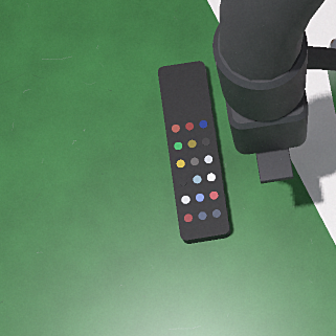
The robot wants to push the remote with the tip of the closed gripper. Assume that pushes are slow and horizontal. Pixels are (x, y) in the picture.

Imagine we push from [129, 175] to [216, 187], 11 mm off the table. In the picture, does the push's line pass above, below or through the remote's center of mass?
Below it

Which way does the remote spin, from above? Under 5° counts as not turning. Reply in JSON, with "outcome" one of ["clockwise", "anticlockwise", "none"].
{"outcome": "anticlockwise"}
